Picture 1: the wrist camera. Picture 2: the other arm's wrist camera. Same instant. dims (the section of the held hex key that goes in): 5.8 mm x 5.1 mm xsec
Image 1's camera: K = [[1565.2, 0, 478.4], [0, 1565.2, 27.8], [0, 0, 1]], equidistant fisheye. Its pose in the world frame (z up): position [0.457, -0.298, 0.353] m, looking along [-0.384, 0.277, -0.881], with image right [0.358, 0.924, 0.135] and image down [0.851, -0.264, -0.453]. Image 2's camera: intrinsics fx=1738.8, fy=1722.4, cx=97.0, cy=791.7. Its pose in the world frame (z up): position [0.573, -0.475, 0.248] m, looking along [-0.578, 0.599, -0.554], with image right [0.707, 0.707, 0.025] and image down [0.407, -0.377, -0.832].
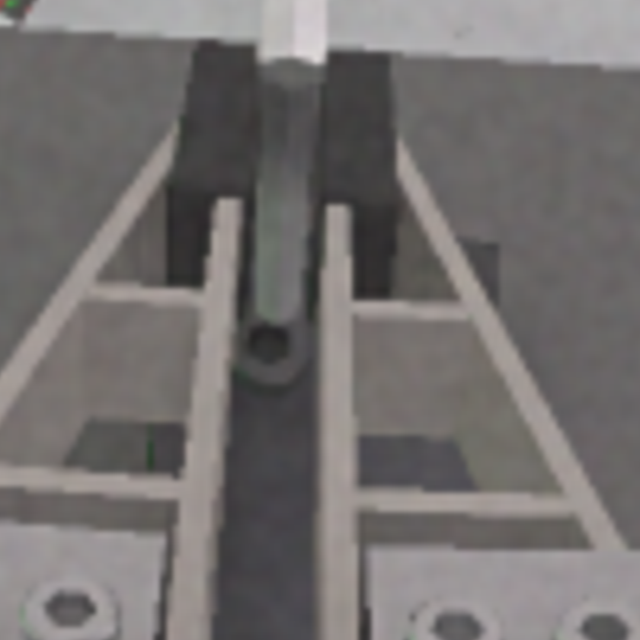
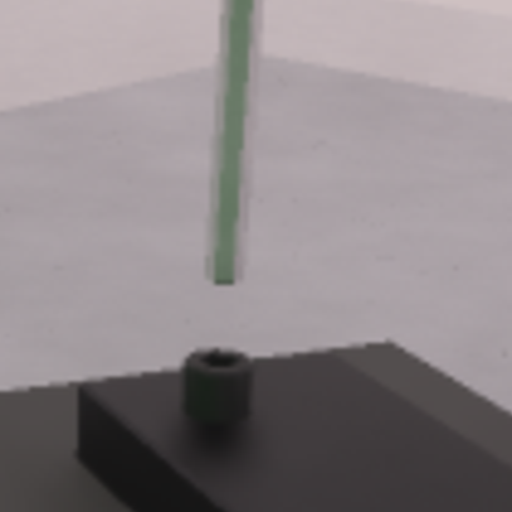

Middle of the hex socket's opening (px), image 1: [269, 342]
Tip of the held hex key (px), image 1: [277, 303]
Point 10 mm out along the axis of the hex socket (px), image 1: [270, 321]
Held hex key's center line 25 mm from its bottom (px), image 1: [281, 236]
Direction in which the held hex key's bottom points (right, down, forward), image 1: [-0.13, 0.45, 0.88]
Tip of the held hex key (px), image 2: [224, 280]
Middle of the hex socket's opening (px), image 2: [219, 360]
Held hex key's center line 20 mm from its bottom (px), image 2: [233, 141]
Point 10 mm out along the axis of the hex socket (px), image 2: [224, 295]
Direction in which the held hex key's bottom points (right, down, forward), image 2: [-0.03, 0.83, 0.55]
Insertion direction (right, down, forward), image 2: [-0.02, 0.83, 0.55]
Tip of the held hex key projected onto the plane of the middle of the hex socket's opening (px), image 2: [219, 355]
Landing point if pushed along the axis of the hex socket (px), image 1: [276, 329]

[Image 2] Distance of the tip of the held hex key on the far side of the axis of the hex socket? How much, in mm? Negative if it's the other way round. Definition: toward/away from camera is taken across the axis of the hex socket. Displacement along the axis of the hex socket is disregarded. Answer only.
2.0

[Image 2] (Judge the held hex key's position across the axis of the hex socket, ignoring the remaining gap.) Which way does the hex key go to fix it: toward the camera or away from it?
Toward the camera, 2.0 mm.

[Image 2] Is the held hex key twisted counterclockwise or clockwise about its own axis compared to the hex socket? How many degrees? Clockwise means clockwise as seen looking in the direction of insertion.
Unclear from this view: probably between 11 deg clockwise and 23 deg counterclockwise. I'd look again from closer, or from another side.
